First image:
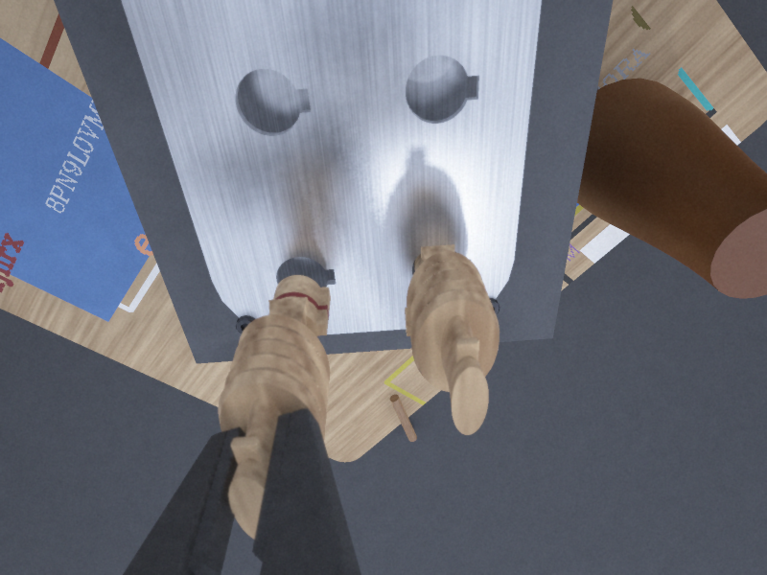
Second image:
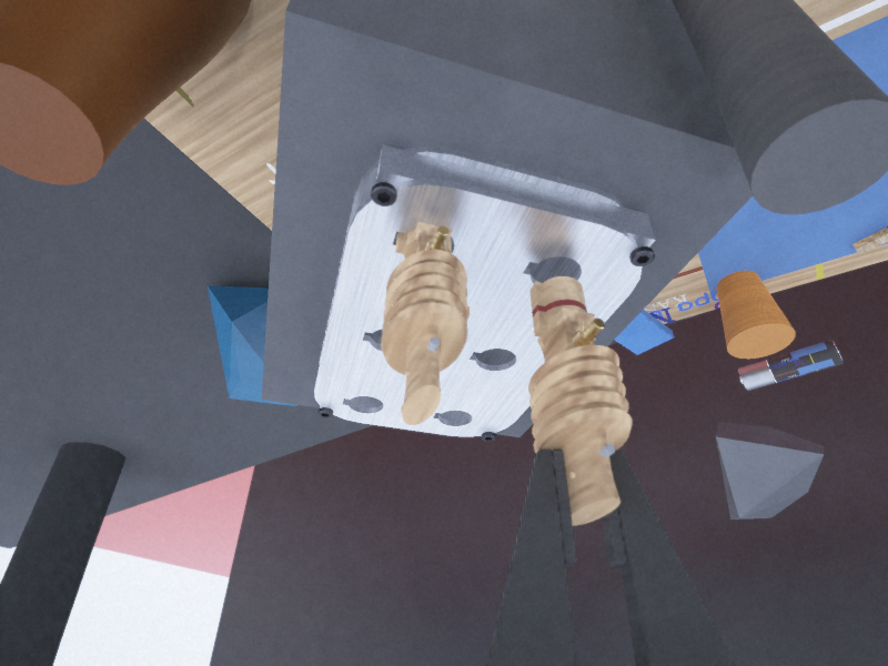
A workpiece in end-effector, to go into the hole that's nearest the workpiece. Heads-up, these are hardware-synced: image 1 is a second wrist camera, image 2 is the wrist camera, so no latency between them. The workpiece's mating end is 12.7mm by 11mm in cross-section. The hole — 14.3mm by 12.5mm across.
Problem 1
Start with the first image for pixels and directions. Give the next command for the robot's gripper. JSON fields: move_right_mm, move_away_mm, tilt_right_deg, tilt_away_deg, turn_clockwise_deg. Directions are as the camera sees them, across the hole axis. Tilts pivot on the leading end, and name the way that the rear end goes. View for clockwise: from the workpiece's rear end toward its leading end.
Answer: {"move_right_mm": 0.0, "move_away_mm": -0.4, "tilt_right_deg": 0, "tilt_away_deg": 0, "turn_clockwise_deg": 0}
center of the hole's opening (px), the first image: [302, 279]
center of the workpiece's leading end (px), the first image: [299, 293]
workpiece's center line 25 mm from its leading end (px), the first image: [284, 369]
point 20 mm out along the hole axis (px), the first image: [291, 331]
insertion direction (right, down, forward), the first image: [-0.03, -0.56, 0.83]
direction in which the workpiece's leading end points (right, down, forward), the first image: [-0.03, -0.56, 0.83]
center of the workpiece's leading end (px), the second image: [559, 290]
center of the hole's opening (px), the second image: [555, 274]
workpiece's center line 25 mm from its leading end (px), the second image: [572, 379]
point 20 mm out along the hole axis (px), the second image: [565, 340]
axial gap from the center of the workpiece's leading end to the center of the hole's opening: 5.6 mm
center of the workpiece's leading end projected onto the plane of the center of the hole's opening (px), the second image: [557, 273]
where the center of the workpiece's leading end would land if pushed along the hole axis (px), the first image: [302, 280]
